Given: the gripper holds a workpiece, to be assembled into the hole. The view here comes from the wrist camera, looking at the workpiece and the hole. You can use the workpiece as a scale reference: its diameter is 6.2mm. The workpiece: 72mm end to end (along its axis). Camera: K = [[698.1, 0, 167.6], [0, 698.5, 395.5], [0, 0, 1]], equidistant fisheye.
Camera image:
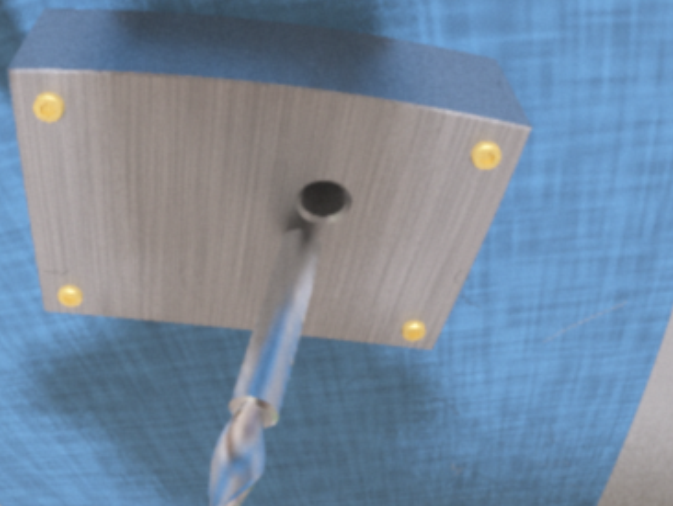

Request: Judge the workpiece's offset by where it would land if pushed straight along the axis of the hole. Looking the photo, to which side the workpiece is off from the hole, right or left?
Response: Left
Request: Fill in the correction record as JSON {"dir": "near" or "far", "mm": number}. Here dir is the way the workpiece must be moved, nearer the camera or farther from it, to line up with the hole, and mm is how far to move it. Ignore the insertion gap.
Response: {"dir": "near", "mm": 6.2}
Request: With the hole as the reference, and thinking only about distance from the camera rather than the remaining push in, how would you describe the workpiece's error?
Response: Further from the camera than the target
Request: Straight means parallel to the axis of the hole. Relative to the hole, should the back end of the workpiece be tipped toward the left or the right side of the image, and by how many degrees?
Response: Toward the right side, 12 degrees
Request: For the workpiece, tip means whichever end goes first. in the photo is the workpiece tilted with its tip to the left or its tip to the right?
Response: right
